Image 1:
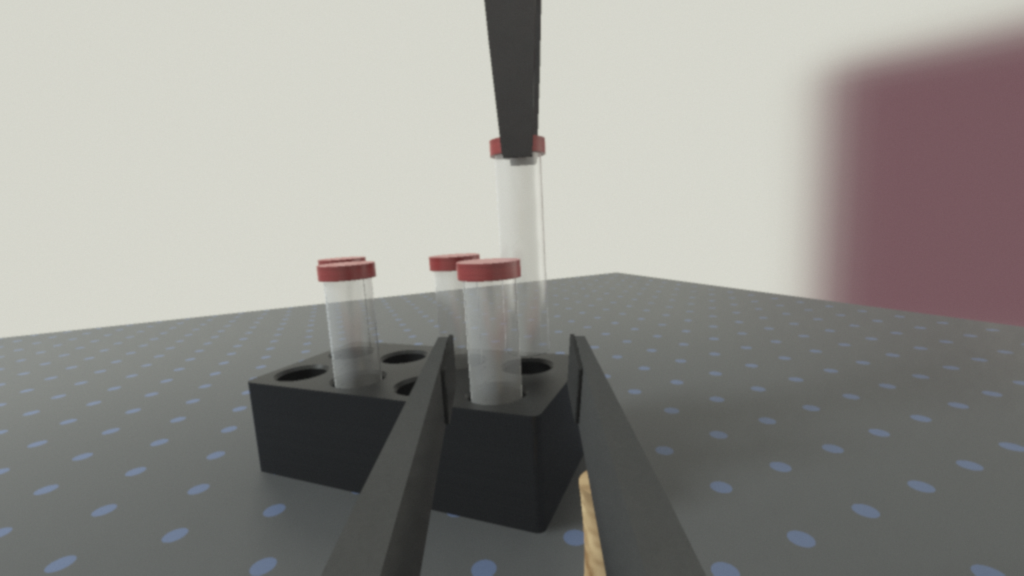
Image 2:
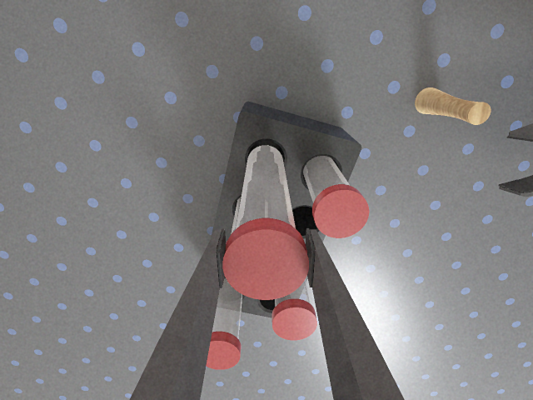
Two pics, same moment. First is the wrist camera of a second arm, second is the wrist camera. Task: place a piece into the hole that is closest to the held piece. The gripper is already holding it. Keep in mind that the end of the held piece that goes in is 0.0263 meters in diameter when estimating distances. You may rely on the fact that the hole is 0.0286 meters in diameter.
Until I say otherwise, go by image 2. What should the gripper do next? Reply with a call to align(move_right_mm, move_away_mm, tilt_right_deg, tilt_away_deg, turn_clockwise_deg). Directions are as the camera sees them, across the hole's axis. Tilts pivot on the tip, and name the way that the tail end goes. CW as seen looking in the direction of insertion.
align(0.7, 0.7, 0, 0, 0)
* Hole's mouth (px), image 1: (527, 365)
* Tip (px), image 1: (527, 351)
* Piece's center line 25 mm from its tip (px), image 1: (525, 310)
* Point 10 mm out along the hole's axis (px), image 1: (526, 349)
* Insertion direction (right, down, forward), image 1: [0.05, 0.99, 0.15]
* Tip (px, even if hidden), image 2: (265, 162)
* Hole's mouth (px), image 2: (266, 159)
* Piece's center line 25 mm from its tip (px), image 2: (265, 174)
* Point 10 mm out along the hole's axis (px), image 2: (266, 163)
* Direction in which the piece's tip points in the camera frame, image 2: [-0.01, -0.42, 0.91]
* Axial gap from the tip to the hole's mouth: 9.0 mm
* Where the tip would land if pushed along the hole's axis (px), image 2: (265, 158)
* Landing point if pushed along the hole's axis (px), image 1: (528, 365)
